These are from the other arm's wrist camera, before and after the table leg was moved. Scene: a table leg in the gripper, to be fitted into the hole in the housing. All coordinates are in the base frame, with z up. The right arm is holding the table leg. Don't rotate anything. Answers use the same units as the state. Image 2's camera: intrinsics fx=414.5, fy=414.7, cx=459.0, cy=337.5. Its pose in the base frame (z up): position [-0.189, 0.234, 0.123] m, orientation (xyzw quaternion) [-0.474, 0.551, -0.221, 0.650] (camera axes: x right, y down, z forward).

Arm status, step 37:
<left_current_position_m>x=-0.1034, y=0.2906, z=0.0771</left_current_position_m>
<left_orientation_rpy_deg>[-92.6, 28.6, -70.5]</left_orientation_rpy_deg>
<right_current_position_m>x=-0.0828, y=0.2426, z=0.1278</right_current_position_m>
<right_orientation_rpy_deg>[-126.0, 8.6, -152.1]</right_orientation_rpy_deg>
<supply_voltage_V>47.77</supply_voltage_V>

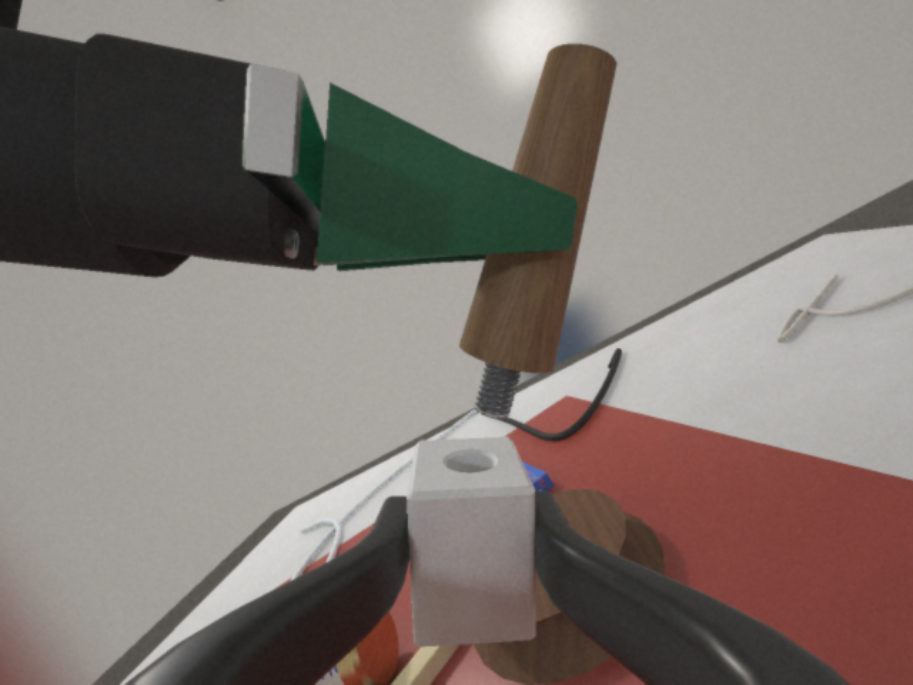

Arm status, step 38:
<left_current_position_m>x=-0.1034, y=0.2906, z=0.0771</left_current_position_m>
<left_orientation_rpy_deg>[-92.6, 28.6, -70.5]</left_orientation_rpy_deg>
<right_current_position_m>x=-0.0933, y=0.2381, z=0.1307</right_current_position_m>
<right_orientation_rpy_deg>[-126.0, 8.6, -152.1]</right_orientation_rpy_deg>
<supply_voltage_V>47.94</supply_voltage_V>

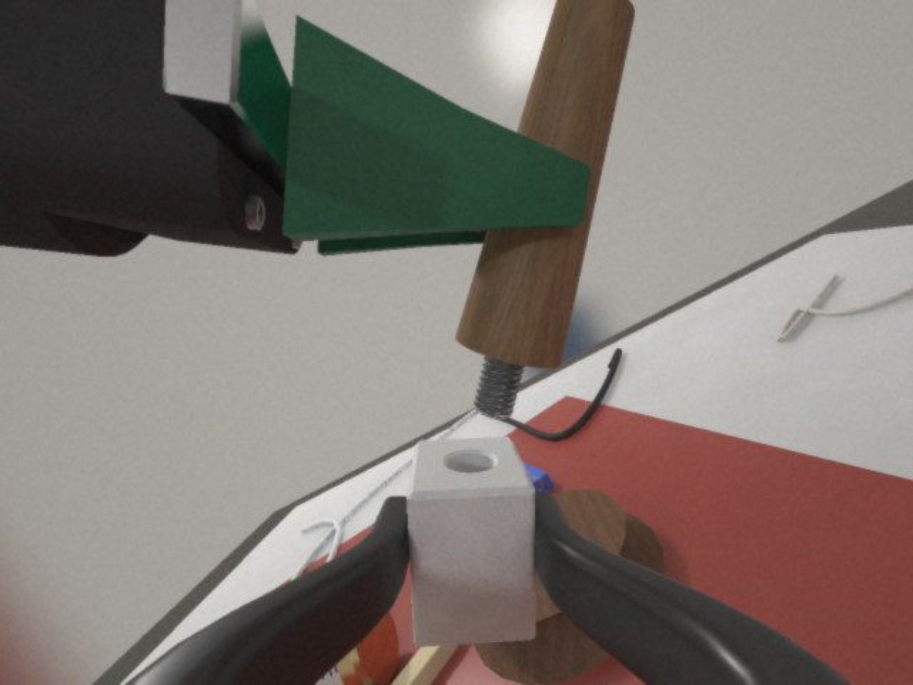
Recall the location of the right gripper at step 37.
x=-0.0828, y=0.2426, z=0.1278
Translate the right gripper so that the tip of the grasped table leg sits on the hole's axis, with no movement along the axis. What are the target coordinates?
x=-0.0962, y=0.2423, z=0.1333
